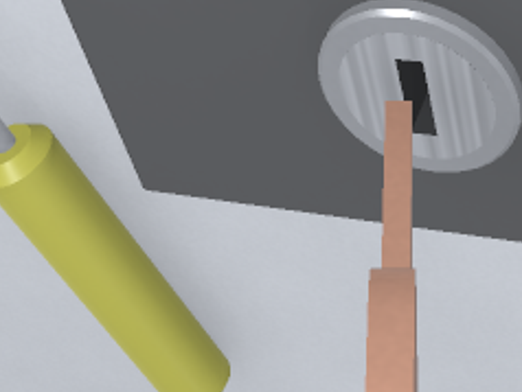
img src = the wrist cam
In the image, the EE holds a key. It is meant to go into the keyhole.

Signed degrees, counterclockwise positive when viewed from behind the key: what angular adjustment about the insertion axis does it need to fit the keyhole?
+8
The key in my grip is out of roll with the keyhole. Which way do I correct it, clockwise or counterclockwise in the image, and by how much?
Counterclockwise, by 8°.
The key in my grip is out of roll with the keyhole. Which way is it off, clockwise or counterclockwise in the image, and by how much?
Clockwise, by 8°.
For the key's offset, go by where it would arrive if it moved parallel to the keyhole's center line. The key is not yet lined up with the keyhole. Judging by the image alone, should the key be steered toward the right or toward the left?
Toward the right
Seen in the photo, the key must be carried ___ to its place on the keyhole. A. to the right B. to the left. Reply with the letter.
A
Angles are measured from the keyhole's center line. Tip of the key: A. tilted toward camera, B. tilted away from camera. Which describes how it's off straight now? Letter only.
B
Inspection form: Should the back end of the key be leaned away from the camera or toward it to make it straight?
The back end should be leaned 10° away from the camera.
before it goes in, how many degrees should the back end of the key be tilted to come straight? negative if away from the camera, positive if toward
-10°
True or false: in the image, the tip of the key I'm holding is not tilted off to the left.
False
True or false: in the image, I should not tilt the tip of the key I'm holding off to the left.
True
